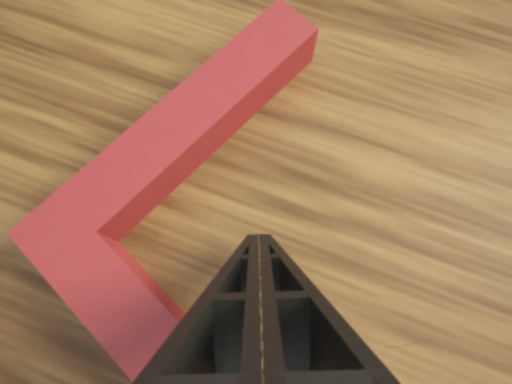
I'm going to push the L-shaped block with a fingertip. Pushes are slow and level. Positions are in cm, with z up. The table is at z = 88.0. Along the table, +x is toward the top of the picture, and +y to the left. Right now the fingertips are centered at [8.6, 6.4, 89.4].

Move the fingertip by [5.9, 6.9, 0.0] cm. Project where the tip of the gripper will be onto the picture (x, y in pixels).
[96, 104]

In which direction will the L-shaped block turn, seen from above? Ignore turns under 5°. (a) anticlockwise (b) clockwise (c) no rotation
a
